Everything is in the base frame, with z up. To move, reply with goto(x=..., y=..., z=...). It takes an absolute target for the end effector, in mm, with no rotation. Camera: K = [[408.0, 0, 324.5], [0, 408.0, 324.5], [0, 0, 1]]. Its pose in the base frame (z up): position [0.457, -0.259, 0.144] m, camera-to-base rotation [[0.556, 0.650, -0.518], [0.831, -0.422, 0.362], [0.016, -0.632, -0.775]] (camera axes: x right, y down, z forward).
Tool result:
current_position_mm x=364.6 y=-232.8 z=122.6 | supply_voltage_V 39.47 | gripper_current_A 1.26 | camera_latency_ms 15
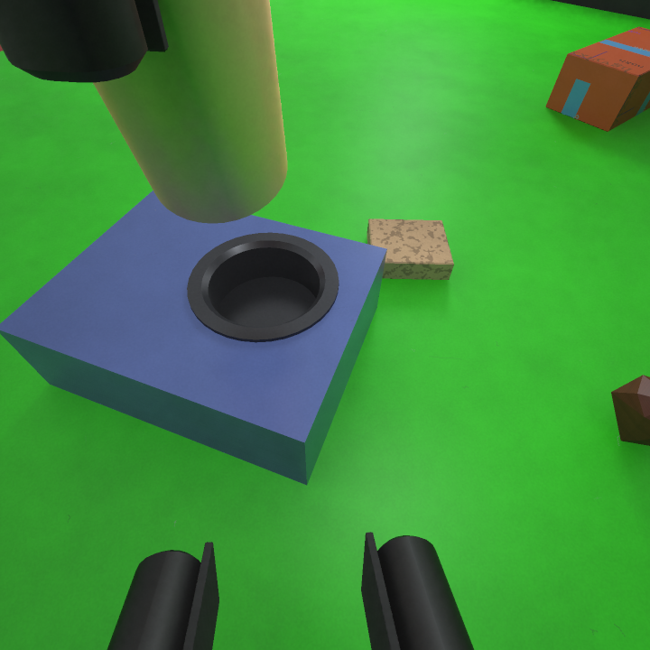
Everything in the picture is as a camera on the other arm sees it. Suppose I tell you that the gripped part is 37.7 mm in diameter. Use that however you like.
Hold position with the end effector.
goto(x=364.6, y=-232.8, z=122.6)
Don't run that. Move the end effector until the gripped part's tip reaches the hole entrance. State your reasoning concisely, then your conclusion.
Now at x=364.6 y=-232.8 z=122.6
Move by x=1.9 y=7.7 z=-46.0
x: 364.6 + 1.9 = 366.5
y: -232.8 + 7.7 = -225.1
z: 122.6 - 46.0 = 76.6
Answer: goto(x=366.5, y=-225.1, z=76.6)
